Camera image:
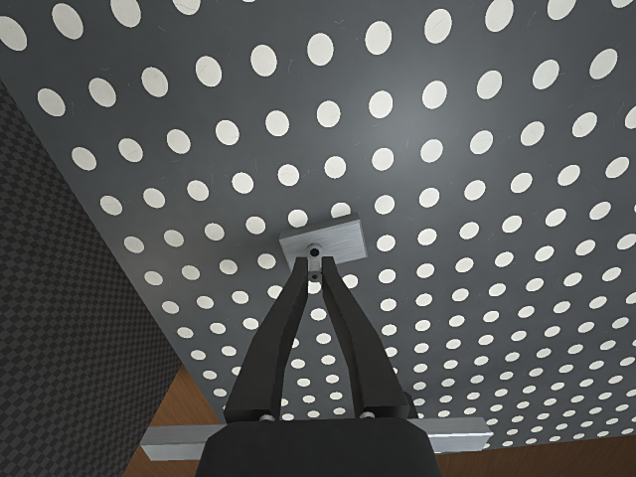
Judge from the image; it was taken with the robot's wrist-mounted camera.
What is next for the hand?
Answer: It's lined up and straight, so slide it straight in.
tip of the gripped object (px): (314, 262)
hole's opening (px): (314, 252)
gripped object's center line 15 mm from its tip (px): (314, 273)
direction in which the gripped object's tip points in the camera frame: [-0.02, -0.45, 0.89]
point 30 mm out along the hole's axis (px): (314, 271)
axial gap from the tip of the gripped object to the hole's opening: 17.6 mm
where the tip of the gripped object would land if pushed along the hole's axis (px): (314, 252)
